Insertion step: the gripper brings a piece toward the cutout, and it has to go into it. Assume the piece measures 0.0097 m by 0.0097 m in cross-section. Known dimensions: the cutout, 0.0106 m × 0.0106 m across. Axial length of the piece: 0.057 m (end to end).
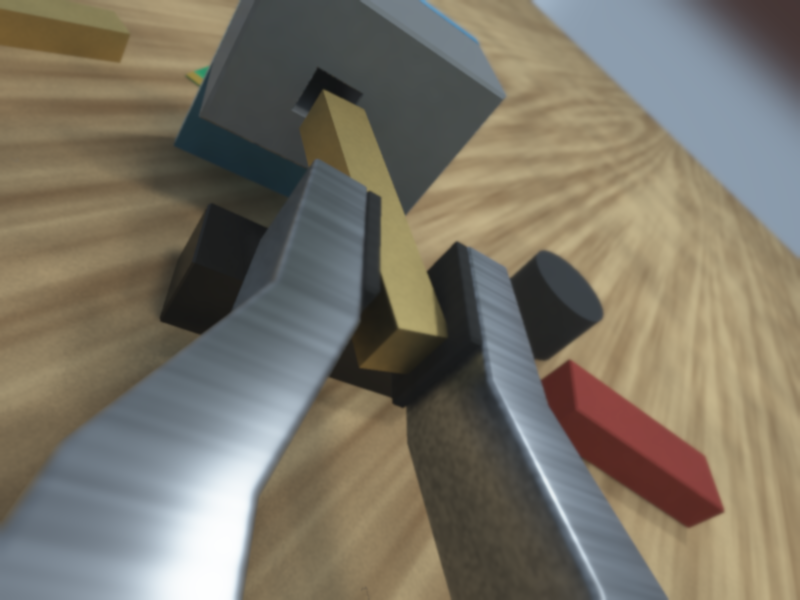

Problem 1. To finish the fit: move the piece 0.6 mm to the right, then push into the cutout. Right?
No. That move goes the wrong way. Swing the piece's tail end 8° to the left and 6° nearer to the camera, pivoting on its tip. Move the piece 0.6 mm to the left. Then guide it straight in.
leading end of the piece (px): (331, 118)
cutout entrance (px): (327, 102)
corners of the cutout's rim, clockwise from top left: (317, 68), (362, 94), (336, 133), (292, 109)
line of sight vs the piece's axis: 35°
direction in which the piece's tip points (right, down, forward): [-0.26, -0.76, 0.59]
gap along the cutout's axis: 6.6 mm
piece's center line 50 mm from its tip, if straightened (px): (344, 298)
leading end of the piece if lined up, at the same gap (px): (328, 117)
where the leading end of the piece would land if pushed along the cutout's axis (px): (330, 103)
